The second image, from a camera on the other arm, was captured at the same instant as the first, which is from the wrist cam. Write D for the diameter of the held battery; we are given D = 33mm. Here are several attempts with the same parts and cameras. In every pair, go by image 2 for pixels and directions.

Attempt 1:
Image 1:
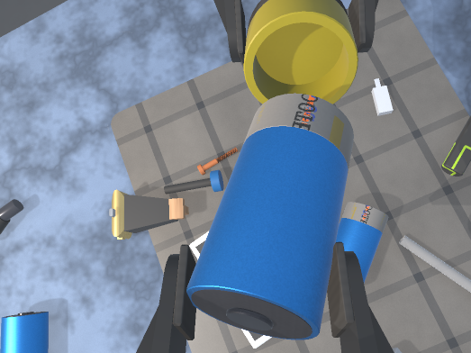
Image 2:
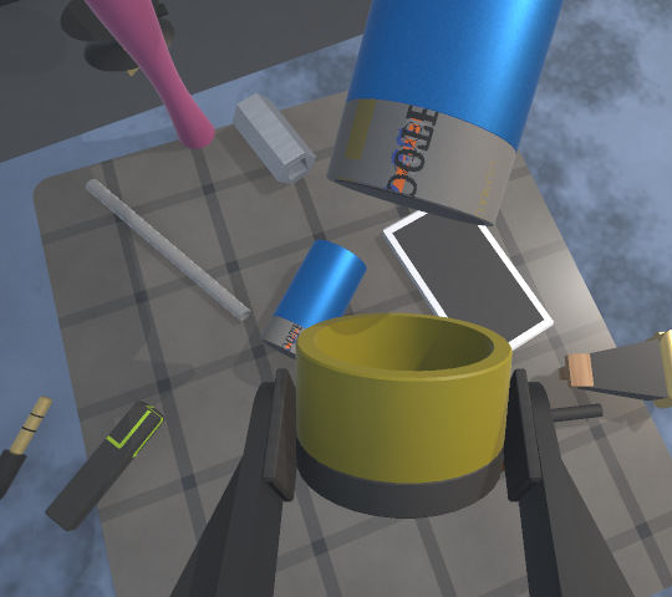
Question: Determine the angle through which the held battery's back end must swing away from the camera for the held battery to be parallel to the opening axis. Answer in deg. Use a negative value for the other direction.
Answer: -5
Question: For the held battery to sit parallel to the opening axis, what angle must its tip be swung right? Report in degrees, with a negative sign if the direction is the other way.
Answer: 14
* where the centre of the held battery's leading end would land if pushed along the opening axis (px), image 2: [404, 327]
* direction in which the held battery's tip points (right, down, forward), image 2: [-0.27, 0.95, 0.13]

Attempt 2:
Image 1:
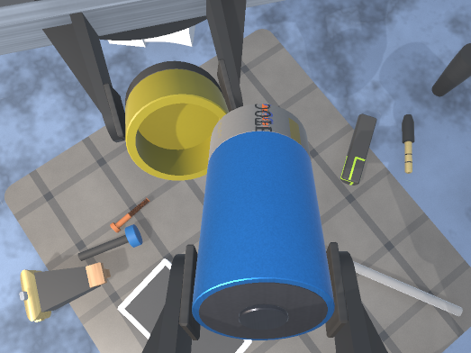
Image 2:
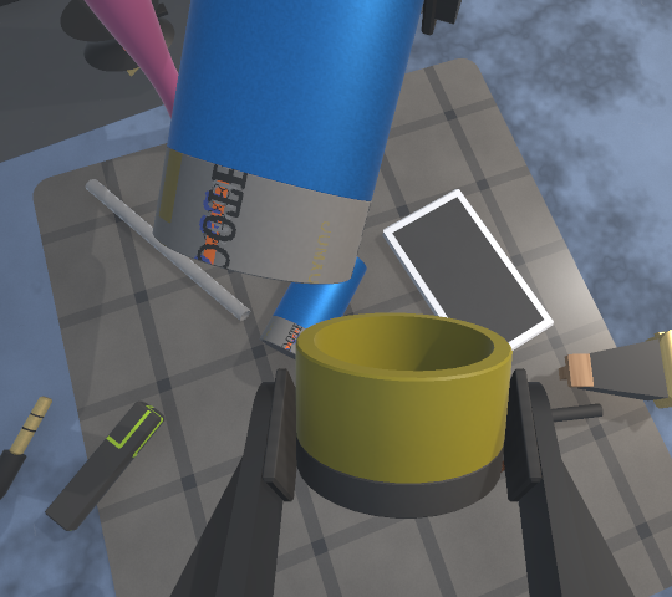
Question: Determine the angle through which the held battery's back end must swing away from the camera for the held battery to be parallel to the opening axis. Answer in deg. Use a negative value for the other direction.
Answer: 2
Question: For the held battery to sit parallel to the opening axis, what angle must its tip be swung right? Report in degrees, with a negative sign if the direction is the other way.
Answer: 13
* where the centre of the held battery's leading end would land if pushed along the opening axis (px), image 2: [259, 341]
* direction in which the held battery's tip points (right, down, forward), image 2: [-0.27, 0.94, 0.23]
